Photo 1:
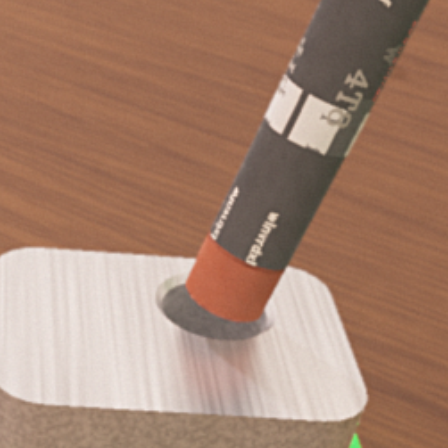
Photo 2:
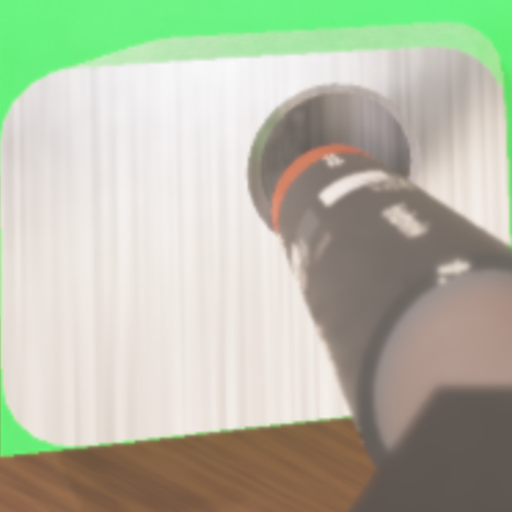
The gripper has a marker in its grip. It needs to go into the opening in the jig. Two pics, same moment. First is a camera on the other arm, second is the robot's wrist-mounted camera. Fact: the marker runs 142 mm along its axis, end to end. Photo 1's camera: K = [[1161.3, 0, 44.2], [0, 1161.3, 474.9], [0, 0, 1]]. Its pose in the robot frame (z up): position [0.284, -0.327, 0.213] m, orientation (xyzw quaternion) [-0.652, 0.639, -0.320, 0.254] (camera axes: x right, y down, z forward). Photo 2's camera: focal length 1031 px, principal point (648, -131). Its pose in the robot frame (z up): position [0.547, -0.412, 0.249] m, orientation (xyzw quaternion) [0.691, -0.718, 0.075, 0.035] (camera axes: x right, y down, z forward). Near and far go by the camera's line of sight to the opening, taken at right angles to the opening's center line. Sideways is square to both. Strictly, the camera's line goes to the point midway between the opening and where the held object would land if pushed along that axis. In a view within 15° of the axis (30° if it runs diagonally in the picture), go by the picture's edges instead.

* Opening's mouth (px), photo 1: (215, 304)
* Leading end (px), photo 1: (221, 301)
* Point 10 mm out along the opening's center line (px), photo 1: (224, 267)
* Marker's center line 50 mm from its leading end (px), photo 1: (327, 93)
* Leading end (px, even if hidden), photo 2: (331, 202)
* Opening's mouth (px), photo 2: (334, 168)
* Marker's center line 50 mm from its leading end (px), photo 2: (380, 260)
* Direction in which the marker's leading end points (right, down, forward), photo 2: [-0.39, 0.15, 0.91]
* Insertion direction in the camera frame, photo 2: [-0.15, 0.06, 0.99]
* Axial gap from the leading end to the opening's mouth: 4.0 mm
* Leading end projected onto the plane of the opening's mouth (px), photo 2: (335, 196)
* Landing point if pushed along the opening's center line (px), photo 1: (218, 316)
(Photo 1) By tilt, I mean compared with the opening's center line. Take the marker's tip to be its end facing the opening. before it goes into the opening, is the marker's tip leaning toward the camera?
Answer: yes
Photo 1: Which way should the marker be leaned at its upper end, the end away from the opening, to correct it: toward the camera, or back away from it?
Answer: Toward the camera
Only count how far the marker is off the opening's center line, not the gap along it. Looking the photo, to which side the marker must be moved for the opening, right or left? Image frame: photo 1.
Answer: Left
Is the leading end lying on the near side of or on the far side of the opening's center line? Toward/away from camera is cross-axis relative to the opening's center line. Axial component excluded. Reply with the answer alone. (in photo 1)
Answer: Near side
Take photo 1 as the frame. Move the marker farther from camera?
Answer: Yes
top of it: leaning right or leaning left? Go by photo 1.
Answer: right
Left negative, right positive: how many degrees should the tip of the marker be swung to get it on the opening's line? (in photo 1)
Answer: 13°
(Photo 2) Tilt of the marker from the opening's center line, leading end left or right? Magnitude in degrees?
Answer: Left, 9 degrees
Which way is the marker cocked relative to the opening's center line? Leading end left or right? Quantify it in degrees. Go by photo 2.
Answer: Left, 9 degrees
